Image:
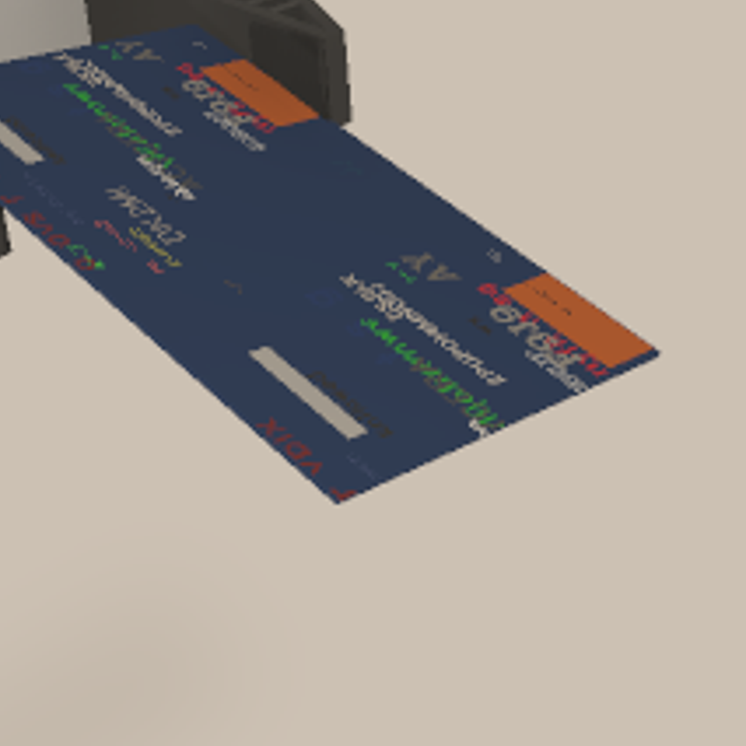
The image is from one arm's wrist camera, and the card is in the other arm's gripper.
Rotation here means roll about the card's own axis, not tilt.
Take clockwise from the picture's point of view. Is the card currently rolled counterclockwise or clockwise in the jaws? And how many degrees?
clockwise, 10°

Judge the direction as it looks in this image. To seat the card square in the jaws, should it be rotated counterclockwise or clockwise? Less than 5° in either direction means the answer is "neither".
counterclockwise

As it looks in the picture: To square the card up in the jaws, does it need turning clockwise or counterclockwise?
counterclockwise
